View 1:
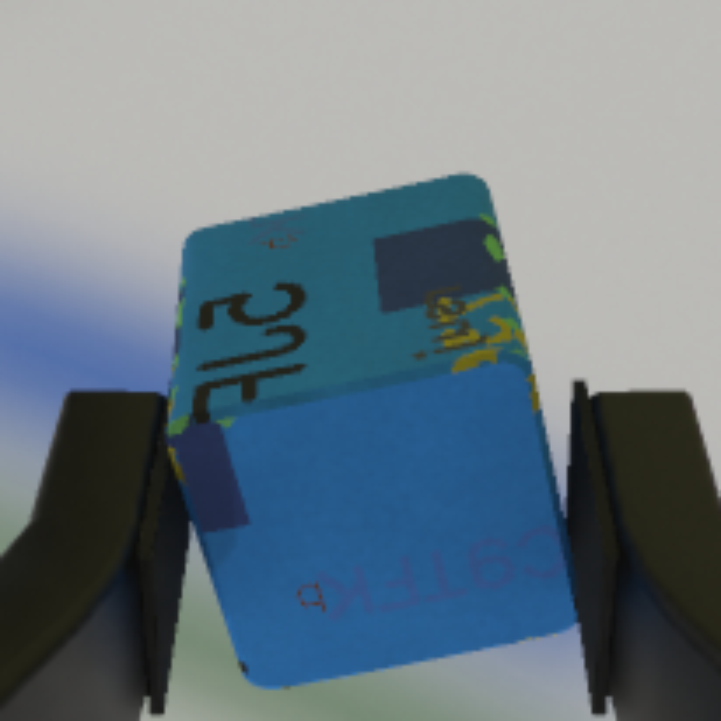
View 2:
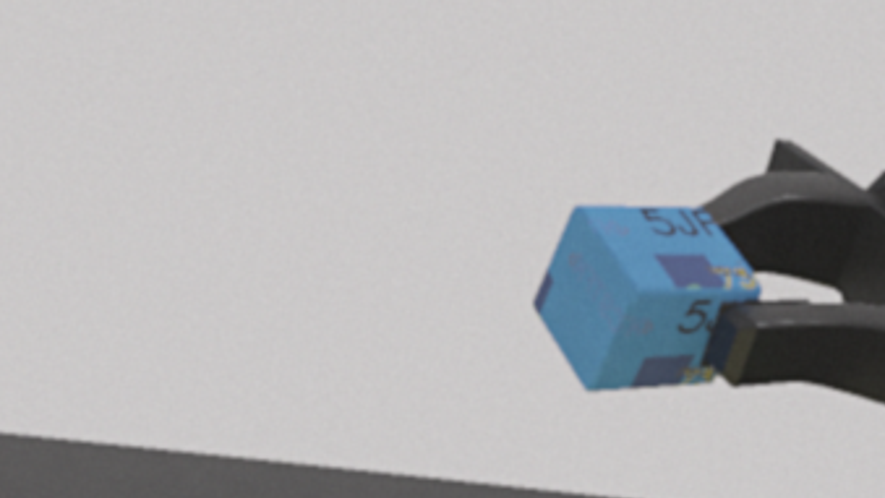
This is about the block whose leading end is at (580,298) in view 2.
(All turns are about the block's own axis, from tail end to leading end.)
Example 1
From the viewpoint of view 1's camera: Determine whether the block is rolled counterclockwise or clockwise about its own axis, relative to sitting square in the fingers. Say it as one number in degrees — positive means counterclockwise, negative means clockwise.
12

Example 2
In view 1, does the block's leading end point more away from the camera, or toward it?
Away

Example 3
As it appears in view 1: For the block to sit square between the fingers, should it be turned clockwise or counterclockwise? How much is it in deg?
Clockwise, 12°
